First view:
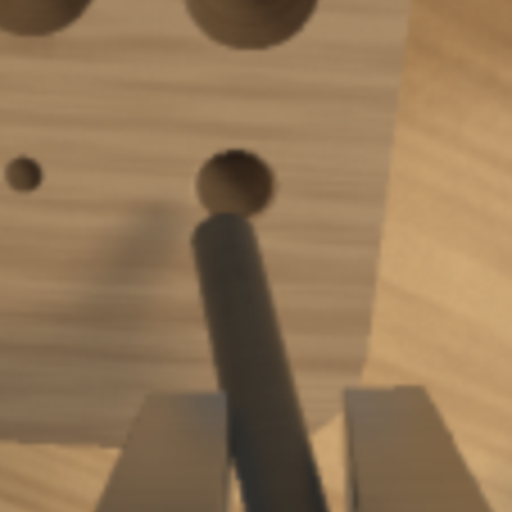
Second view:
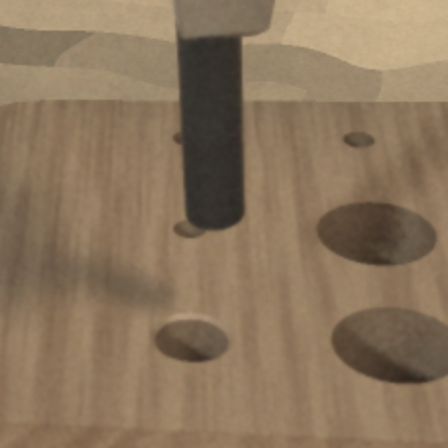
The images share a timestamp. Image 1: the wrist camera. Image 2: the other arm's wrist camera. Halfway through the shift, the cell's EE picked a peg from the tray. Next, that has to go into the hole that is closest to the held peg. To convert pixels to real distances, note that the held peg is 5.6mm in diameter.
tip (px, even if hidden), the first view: [223, 237]
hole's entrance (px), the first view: [234, 187]
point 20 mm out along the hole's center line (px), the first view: [238, 288]
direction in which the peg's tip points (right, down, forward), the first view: [-0.23, -0.48, 0.85]
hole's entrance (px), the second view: [191, 337]
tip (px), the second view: [214, 216]
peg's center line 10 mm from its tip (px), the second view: [212, 133]
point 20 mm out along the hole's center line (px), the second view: [201, 169]
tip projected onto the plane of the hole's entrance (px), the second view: [207, 330]
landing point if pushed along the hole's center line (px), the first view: [221, 171]
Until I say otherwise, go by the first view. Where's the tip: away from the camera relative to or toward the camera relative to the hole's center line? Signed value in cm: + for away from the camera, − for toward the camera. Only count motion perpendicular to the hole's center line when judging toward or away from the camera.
-0.2
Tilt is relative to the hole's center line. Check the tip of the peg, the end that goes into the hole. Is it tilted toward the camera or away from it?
Toward the camera
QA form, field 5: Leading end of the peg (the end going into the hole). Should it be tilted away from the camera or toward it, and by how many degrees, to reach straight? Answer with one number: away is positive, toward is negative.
5°
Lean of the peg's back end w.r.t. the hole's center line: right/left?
right
